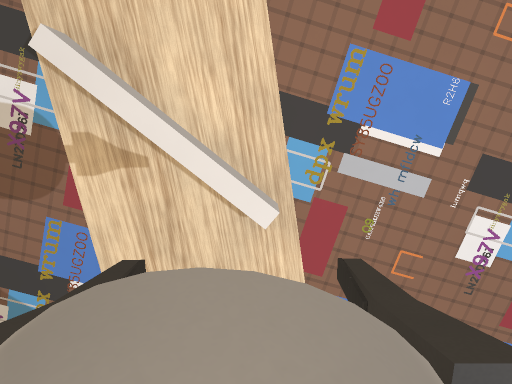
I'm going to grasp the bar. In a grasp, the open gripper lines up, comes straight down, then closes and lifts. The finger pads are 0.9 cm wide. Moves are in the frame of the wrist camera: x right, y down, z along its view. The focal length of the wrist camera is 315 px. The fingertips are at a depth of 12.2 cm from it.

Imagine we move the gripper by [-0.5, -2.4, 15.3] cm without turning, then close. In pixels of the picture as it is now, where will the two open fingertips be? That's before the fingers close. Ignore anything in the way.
[200, 199] and [285, 198]

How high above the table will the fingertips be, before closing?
2.6 cm

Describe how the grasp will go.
It swings in the fingers, since they grip too far from its center of mass.
